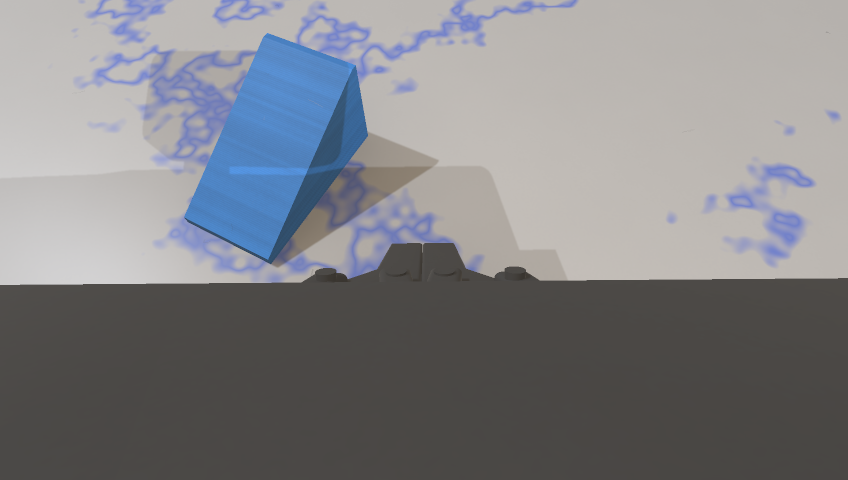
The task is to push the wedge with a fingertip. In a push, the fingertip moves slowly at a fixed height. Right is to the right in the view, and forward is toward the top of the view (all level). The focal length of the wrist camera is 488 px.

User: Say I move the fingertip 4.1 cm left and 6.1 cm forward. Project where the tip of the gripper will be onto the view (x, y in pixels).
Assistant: (304, 107)

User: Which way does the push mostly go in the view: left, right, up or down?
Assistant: up

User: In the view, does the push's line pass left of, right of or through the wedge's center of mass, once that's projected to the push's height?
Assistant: Right of it

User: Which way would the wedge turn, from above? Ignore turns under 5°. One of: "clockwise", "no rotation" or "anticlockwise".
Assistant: anticlockwise

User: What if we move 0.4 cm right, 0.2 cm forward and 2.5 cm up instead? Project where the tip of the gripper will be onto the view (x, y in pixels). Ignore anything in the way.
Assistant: (438, 212)

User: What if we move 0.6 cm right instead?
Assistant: (444, 265)

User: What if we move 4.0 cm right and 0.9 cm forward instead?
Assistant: (561, 236)

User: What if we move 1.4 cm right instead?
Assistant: (473, 265)

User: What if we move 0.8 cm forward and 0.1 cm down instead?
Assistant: (423, 243)

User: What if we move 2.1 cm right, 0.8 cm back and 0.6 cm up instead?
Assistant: (505, 283)
